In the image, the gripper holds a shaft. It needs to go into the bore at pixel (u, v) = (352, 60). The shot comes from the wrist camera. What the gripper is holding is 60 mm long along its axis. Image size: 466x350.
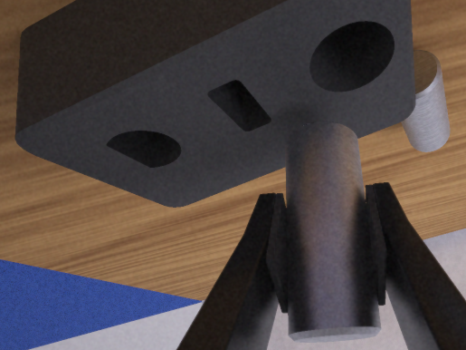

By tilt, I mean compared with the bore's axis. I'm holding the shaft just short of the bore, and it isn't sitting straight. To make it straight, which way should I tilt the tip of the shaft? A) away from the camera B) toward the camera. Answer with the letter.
B

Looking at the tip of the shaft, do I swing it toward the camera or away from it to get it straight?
Toward

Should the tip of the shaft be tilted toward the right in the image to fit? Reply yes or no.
no

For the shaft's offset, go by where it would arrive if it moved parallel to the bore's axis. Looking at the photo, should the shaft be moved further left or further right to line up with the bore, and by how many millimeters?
Further right, 16.0 mm

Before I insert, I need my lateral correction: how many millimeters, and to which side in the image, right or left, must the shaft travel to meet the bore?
16.0 mm, right

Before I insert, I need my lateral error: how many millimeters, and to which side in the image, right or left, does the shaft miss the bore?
16.0 mm, left

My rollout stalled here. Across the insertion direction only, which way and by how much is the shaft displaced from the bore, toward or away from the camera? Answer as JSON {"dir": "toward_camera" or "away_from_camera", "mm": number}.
{"dir": "away_from_camera", "mm": 19.9}

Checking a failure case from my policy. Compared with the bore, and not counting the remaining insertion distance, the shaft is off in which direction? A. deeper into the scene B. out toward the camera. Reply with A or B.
A
